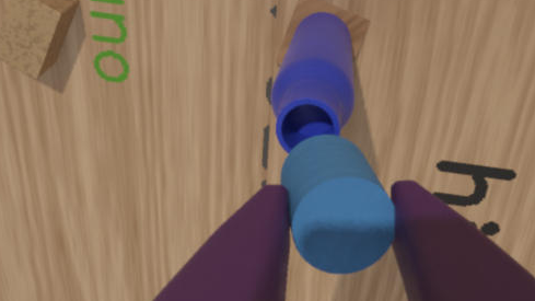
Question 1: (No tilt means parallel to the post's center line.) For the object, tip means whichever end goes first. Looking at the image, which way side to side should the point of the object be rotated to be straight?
Right
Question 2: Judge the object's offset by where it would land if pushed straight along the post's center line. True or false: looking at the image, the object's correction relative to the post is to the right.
False
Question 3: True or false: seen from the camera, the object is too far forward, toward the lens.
False
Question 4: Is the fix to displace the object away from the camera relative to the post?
No
